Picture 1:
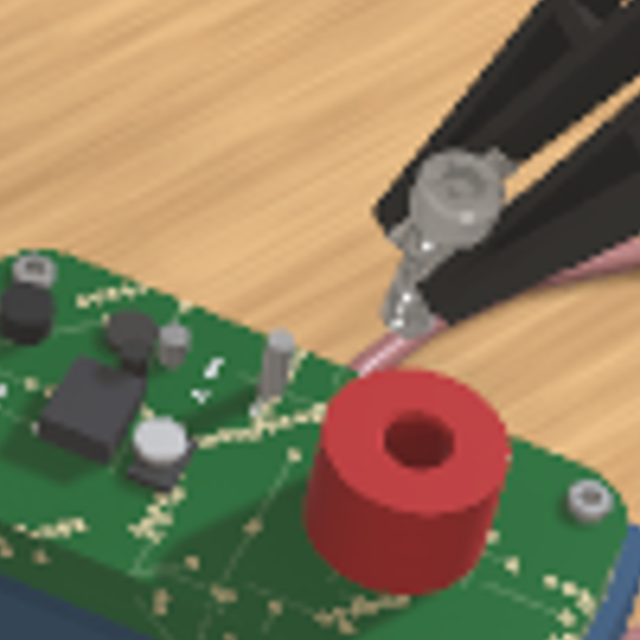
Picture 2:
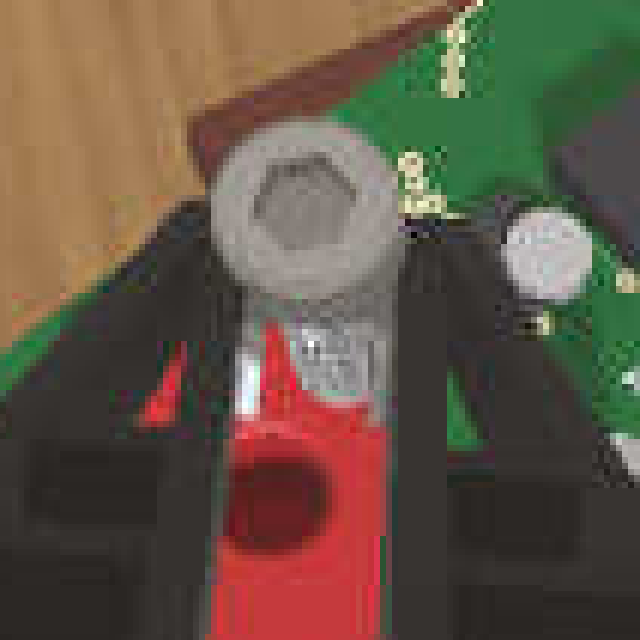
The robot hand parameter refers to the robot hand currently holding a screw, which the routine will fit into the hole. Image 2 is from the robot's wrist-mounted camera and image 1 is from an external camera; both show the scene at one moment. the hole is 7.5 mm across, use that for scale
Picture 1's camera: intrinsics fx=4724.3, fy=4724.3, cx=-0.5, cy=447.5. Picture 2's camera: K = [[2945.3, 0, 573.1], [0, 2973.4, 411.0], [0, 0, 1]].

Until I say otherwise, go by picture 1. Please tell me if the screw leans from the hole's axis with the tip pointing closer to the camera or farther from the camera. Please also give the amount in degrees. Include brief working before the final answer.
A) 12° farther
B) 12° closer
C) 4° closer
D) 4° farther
If it were straight, the screw would be seen about 43° from end-on
It's seen about 39° from end-on
Its back end leans 43 - 39 = 4° closer to the camera, so its tip points farther from the camera
So: D

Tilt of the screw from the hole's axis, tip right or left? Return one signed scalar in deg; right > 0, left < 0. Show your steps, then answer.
Tip at [406, 317]
20 mm back along its center line: [453, 207]
If it were straight, that would be at [437, 193]
The difference has a component of 18.8 px right
At about 9.52 px/mm, that's 18.8 / 9.52 = 2.0 mm
Its back end leans asin(2.0 / 20) = 6° that way, so its tip points left
So: -6

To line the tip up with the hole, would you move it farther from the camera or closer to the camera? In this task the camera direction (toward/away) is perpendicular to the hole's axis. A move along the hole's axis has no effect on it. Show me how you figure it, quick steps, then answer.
Picture 1: tip at [406, 317], hole at [416, 439]
Picture 2: tip at [345, 357], hole at [269, 488]
Let g be the gap along the axis, d the offset away from picture 1's camera, and s the offset to the right in picture 1
s ≈ -4.4 mm
In picture 1 it looks 12.6 mm out along the axis: 0.66 g + 0.75 d = 12.6
In picture 2 it looks 7.5 mm out along the axis: 0.29 g - 0.59 d - 0.75 s = 7.5
Solving: g = 17.4 mm, d = 1.5 mm
So: Closer

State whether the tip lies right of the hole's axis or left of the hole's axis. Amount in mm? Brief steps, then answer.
Tip at [406, 317], hole at [416, 439]
Gap along the axis ≈ 17.4 mm
Pushed straight in, it lands at [380, 419]
Its miss has a component of 40.0 px left
Scale that way ≈ 9.01 px/mm
Offset = 40.0 / 9.01 = 4.4 mm
So: Left, 4.4 mm
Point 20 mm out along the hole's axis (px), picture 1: [447, 322]
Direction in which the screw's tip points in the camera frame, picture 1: [-0.18, 0.55, 0.81]
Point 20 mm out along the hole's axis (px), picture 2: [273, 381]
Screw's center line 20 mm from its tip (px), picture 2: [312, 234]
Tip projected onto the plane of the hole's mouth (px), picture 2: [335, 451]
